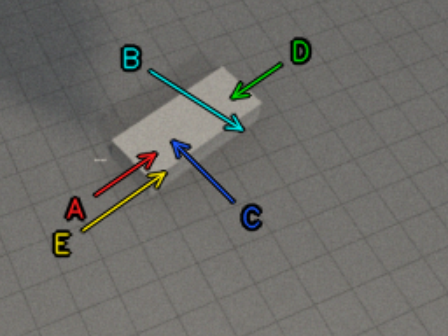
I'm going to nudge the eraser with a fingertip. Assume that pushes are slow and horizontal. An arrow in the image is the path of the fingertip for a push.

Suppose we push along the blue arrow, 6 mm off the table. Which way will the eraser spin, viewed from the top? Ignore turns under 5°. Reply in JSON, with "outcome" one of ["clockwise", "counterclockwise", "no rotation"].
{"outcome": "clockwise"}
